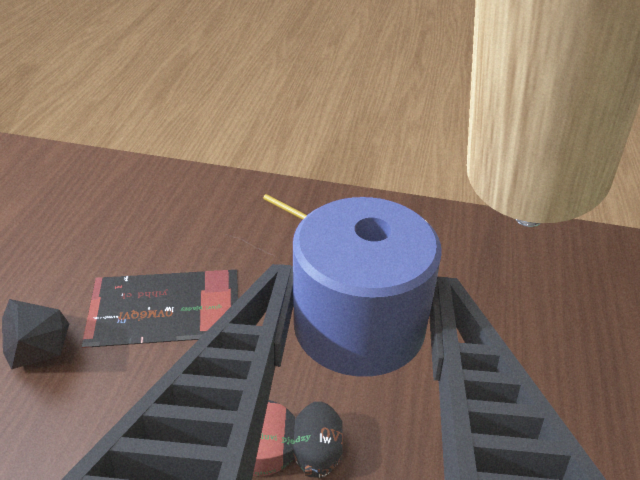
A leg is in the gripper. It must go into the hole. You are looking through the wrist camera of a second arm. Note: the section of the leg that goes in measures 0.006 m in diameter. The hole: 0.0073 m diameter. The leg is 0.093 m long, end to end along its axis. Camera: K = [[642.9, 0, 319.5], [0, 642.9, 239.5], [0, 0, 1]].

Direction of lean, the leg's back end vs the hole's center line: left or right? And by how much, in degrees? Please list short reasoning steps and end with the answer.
Tip at (529, 215)
30 mm back along its center line: (550, 104)
If it were straight, that would be at (571, 76)
The difference has a component of 19.3 px left
At about 6.36 px/mm, that's 19.3 / 6.36 = 3.0 mm
Its back end leans asin(3.0 / 30) = 6° that way, so its tip points right
=> Left, 6 deg
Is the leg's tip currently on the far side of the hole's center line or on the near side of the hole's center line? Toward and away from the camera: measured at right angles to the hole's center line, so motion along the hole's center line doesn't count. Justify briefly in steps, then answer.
Tip at (529, 215), hole at (372, 229)
Gap along the axis ≈ 2.1 mm
Pushed straight in, it lands at (526, 223)
Its miss has a component of 34.5 px to the far side
Scale that way ≈ 3.16 px/mm
Offset = 34.5 / 3.16 = 10.9 mm
=> Far side
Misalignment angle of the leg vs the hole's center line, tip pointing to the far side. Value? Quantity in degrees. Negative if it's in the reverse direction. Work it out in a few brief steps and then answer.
If it were straight, the leg would be seen about 54° from end-on
It's seen about 37° from end-on
Its back end leans 54 - 37 = 17° to the near side, so its tip points to the far side
=> +17
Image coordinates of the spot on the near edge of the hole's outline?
(368, 240)
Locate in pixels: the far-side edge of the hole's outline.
(376, 218)
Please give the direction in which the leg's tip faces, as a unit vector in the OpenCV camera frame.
[0.15, 0.56, 0.81]
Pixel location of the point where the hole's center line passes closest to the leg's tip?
(373, 220)
